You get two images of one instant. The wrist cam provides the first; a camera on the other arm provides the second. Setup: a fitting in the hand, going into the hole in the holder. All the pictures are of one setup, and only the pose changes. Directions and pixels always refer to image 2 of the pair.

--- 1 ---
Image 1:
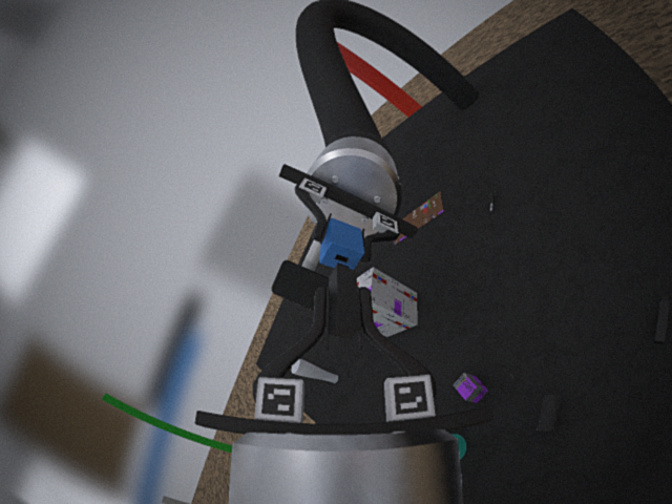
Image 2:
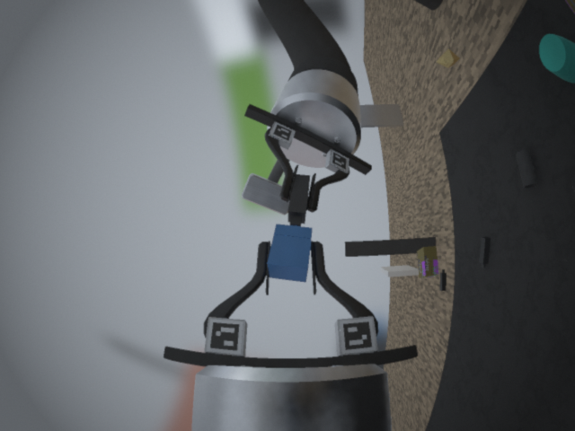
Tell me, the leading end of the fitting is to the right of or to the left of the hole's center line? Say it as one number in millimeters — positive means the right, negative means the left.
0.0

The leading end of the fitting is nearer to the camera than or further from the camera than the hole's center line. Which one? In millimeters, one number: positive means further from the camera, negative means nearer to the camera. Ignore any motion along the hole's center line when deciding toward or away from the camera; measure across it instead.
0.0

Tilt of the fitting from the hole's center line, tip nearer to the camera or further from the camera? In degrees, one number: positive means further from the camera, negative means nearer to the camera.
0

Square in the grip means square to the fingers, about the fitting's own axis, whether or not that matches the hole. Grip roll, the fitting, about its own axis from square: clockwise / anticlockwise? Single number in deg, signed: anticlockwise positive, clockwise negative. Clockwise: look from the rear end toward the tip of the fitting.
-25
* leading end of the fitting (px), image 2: (295, 225)
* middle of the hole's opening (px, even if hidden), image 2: (293, 234)
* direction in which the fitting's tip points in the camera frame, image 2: [-0.14, 0.74, -0.65]

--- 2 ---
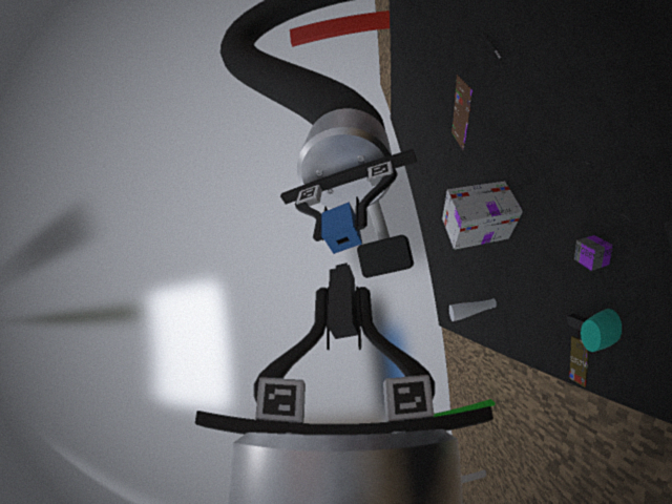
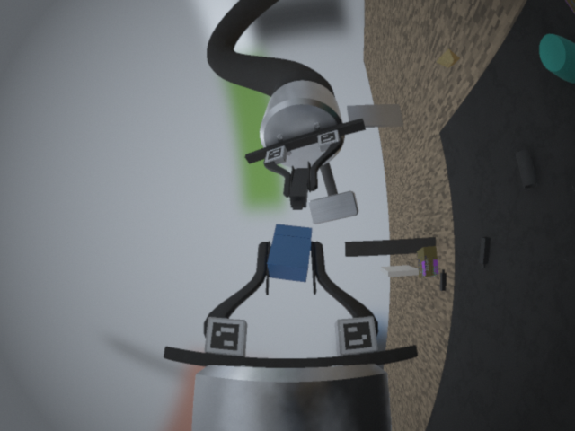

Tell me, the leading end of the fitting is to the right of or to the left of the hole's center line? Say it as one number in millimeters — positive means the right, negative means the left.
-0.5

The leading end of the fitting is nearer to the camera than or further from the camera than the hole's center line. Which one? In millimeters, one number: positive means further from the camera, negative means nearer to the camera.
3.3

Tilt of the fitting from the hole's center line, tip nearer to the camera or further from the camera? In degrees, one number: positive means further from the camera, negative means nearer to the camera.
-5
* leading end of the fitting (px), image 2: (297, 208)
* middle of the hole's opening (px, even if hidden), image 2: (293, 234)
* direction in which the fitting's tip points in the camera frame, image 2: [-0.13, 0.68, -0.72]

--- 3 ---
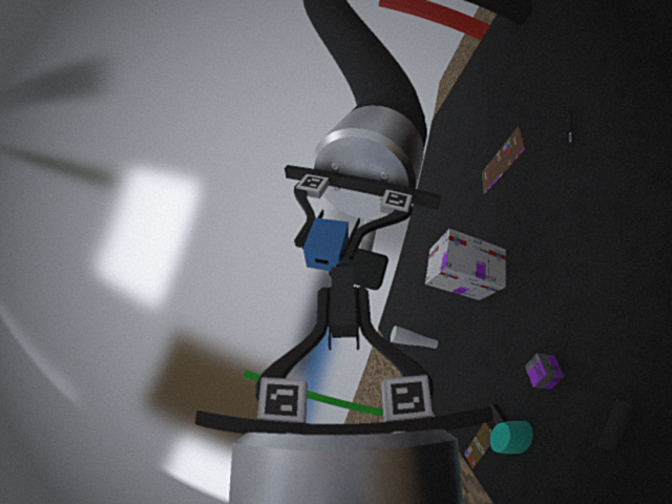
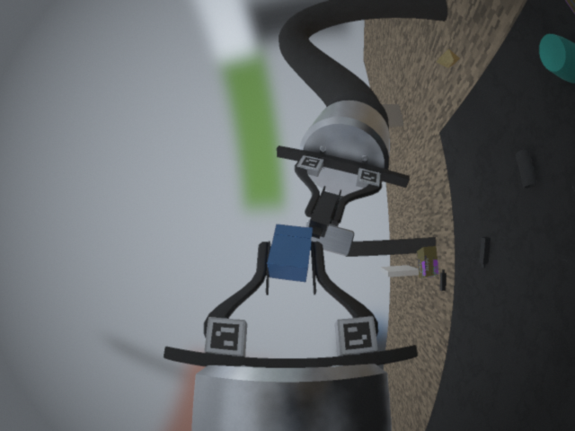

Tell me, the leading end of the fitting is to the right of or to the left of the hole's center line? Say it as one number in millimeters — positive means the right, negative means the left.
11.1

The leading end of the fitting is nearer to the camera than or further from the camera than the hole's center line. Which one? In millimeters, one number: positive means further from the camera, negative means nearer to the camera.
0.6

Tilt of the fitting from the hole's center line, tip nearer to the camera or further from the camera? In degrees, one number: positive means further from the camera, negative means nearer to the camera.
-11
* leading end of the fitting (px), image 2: (314, 235)
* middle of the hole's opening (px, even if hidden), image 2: (293, 234)
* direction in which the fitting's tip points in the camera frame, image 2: [-0.36, 0.56, -0.75]

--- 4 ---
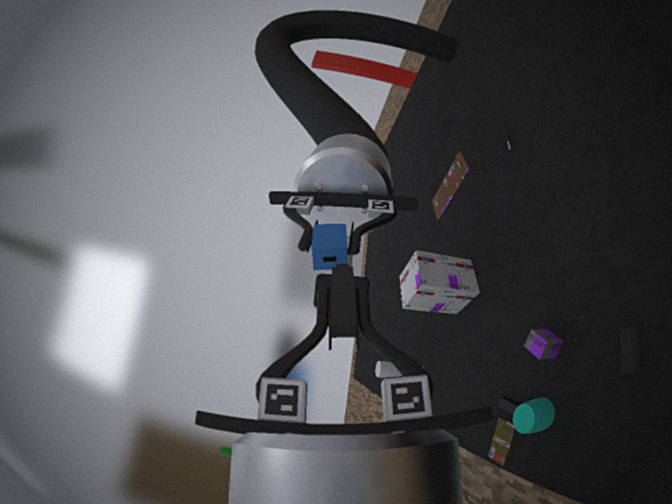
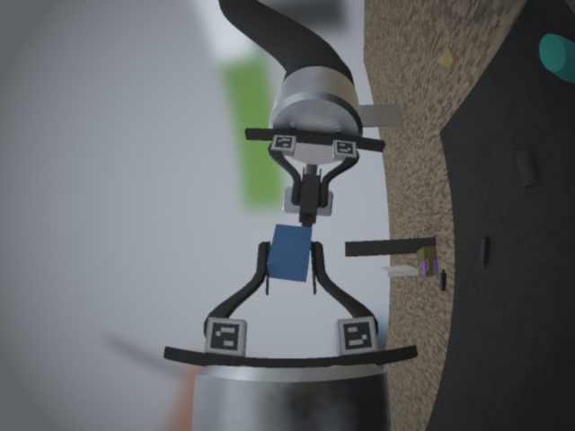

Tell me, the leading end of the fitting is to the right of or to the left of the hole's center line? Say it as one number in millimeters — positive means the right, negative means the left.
6.5

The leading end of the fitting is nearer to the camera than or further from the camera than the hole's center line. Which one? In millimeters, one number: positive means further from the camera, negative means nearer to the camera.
1.3

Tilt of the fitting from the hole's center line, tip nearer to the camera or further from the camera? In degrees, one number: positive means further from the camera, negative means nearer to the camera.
2

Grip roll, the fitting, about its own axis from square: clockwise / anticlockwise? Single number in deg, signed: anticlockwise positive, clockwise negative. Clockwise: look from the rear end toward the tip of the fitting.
0
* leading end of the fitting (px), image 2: (306, 226)
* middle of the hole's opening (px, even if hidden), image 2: (293, 234)
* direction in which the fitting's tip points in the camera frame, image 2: [-0.13, 0.77, -0.62]

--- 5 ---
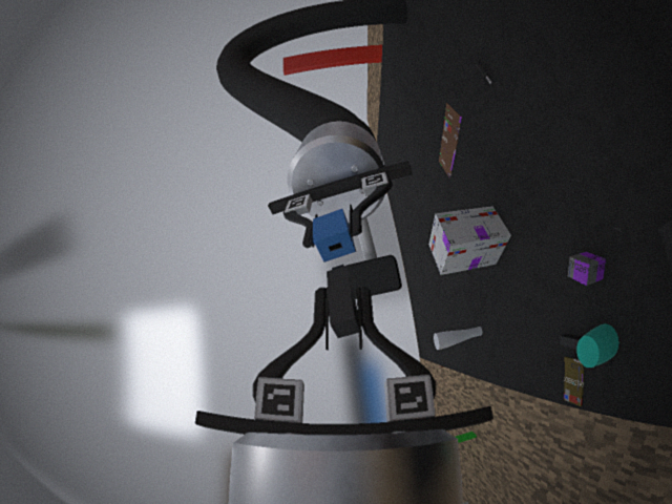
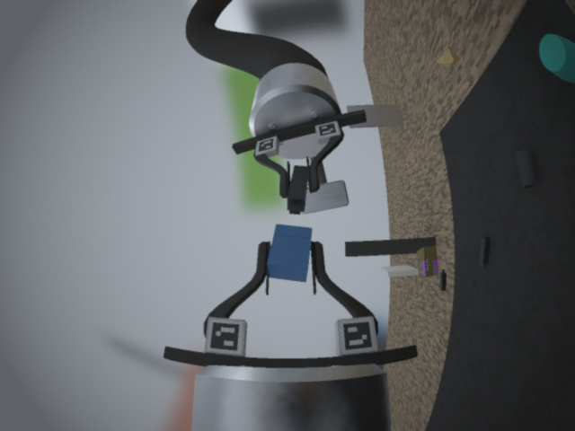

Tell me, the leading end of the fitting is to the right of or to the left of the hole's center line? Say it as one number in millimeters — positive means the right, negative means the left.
-1.4

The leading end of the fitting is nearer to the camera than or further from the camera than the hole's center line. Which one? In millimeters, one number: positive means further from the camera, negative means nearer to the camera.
-4.9

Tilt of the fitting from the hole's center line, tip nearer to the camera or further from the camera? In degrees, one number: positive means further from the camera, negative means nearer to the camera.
-2

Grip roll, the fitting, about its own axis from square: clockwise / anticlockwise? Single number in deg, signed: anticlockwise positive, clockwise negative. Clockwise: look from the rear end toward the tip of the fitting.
18
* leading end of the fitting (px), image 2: (294, 212)
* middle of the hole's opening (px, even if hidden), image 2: (293, 234)
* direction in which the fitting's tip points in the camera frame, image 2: [-0.14, 0.72, -0.68]

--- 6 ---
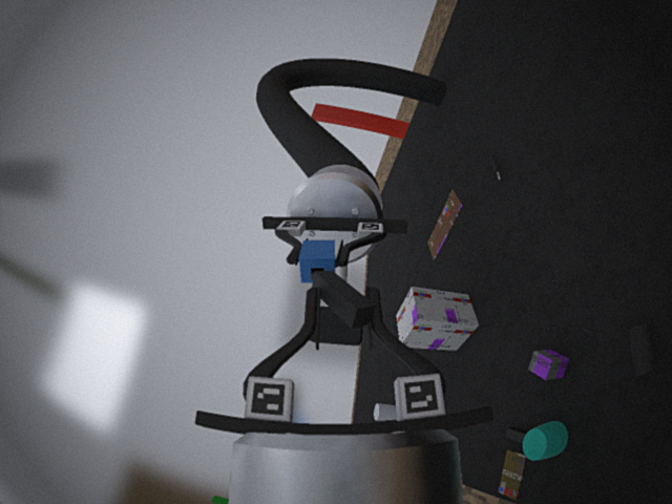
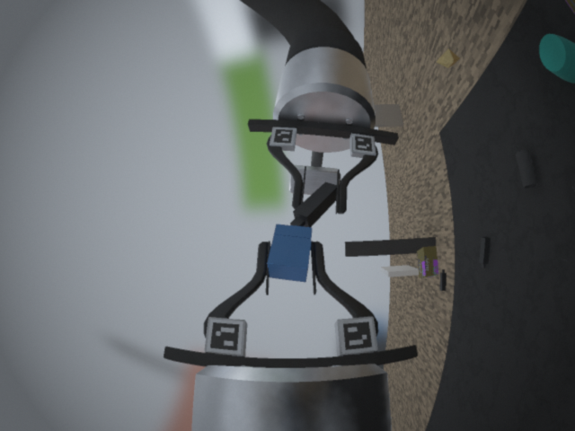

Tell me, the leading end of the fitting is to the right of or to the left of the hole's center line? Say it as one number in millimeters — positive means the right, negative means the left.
-0.4

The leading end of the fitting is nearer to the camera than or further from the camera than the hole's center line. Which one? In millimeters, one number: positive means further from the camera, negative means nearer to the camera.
1.3

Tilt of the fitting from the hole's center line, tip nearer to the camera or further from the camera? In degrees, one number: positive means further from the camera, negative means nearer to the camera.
4

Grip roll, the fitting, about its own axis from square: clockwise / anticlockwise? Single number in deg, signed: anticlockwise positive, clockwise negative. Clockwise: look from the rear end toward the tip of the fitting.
-15
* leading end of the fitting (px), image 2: (294, 226)
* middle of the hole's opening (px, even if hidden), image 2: (293, 234)
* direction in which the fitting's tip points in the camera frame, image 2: [-0.64, 0.59, -0.49]
